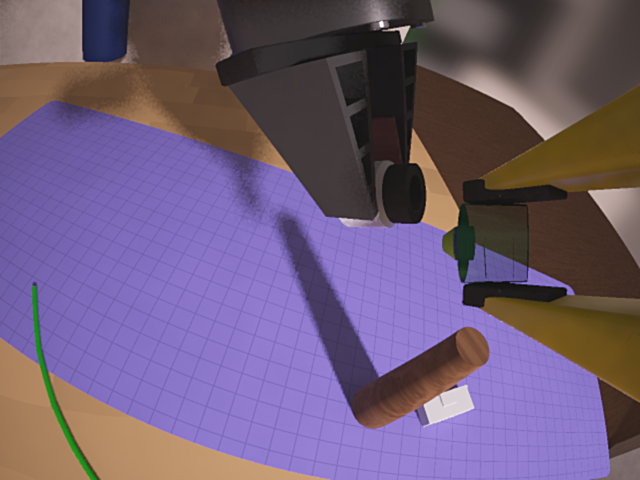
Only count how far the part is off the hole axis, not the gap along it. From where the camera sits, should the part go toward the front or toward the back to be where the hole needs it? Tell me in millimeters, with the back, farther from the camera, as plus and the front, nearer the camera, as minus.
-2 mm
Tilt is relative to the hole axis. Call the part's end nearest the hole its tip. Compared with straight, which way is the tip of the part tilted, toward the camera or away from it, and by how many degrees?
Toward the camera, 3.0°
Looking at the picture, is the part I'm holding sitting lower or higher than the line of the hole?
lower
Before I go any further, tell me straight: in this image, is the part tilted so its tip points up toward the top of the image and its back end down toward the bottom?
No
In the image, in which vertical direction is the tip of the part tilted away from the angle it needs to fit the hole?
Down
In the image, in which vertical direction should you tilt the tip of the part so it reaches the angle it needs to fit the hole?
Up
